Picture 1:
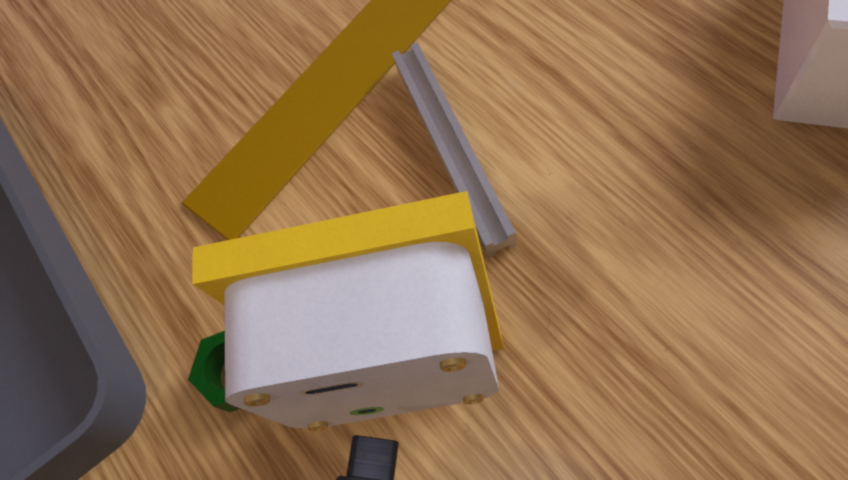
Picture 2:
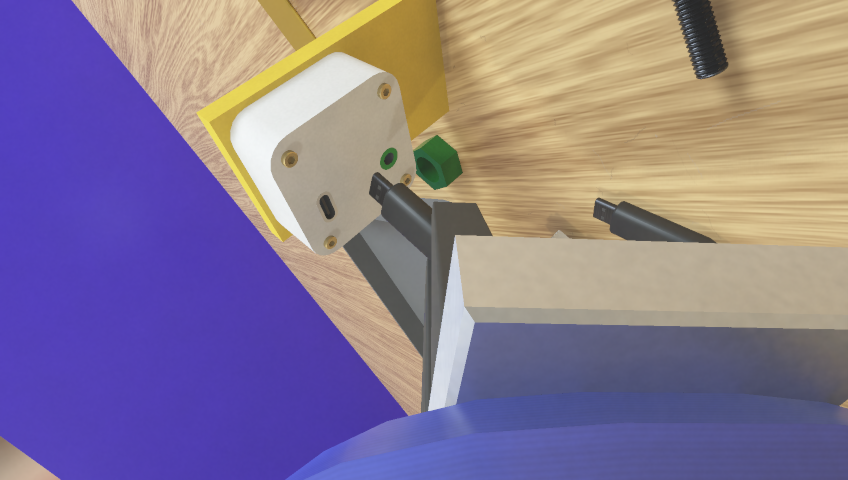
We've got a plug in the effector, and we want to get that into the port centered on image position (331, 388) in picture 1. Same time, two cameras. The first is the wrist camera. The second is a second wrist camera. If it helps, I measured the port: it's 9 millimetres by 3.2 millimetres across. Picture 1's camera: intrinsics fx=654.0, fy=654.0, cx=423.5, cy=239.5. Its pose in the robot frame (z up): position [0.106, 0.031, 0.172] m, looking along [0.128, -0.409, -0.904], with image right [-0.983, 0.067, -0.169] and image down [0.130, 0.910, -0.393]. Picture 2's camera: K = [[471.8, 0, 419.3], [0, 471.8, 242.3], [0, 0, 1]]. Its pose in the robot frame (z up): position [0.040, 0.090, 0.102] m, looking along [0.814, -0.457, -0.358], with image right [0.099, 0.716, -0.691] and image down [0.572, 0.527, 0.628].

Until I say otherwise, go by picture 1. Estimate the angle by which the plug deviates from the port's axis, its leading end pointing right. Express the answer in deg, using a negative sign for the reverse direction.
15
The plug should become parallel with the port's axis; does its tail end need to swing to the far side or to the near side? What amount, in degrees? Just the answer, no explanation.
near side, 2°
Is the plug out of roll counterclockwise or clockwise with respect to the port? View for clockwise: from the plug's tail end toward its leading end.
clockwise
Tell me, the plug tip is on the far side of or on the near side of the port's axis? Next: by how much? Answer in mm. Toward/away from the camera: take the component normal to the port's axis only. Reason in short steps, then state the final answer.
Picture 1: leading end at (375, 438), port at (331, 388)
Picture 2: leading end at (373, 183), port at (327, 207)
Let g be the gap along the axis, d the offset away from picture 1's camera, and s the offset to the right in picture 1
s ≈ 6.7 mm
In picture 1 it looks 9.4 mm out along the axis: 0.97 g + 0.22 d - 0.01 s = 9.4
In picture 2 it looks -12.5 mm across the axis (down is positive): -0.82 d - 0.58 s = -12.5
Solving: g = 7.4 mm, d = 10.5 mm
Answer: far side, 10.5 mm
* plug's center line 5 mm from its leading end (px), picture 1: (371, 468)
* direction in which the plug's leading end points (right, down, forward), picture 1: [0.12, -0.91, 0.40]
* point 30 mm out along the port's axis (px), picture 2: (402, 262)
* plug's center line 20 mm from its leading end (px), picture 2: (426, 230)
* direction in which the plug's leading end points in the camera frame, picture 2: [-0.71, -0.64, 0.31]
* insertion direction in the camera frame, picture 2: [-0.71, -0.48, 0.51]
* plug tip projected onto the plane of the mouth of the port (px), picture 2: (356, 172)
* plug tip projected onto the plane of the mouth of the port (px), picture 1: (371, 397)
